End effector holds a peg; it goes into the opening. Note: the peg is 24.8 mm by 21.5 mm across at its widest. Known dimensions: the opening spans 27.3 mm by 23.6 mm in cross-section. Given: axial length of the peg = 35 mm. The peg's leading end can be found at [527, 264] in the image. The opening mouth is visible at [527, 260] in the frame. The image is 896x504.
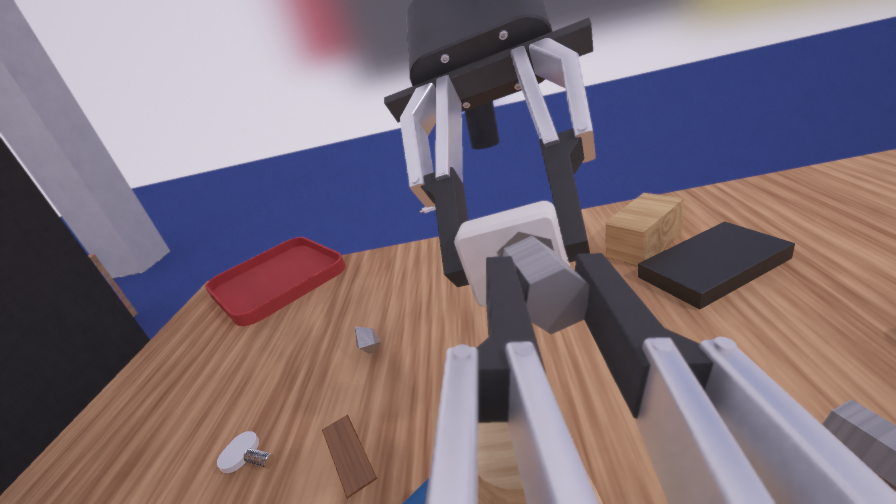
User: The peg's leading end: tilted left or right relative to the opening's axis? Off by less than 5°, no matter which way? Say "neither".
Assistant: Left

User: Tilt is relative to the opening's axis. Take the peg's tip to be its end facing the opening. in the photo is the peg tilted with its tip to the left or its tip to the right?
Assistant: left

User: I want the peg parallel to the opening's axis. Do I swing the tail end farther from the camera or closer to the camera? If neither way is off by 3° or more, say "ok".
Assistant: Farther

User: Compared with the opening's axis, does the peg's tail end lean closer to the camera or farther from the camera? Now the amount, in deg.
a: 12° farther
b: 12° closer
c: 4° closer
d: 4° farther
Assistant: c

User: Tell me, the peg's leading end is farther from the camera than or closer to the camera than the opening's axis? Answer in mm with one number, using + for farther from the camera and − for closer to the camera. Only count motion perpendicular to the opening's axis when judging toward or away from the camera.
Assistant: -0.1

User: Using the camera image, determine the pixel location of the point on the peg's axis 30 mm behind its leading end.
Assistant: [552, 295]

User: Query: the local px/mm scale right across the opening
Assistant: 2.4

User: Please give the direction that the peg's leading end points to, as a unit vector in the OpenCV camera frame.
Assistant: [-0.11, -0.34, 0.93]

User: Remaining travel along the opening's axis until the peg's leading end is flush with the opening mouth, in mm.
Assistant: 3.8 mm

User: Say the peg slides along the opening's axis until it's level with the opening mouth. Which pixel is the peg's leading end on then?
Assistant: [527, 260]

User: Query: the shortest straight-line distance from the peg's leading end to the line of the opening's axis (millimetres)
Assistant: 0.1 mm
